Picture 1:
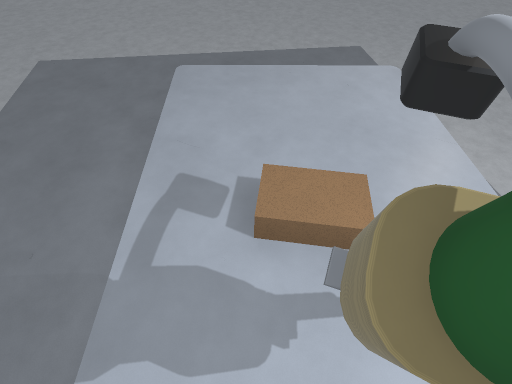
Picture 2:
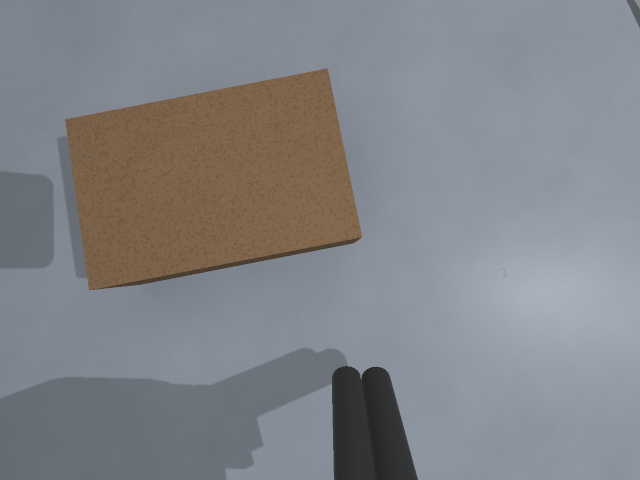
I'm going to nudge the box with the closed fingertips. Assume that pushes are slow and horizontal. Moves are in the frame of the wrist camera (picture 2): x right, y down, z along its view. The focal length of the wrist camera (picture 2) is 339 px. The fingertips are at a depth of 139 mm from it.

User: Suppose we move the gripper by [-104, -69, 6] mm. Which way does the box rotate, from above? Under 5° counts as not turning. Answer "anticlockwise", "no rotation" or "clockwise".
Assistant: clockwise
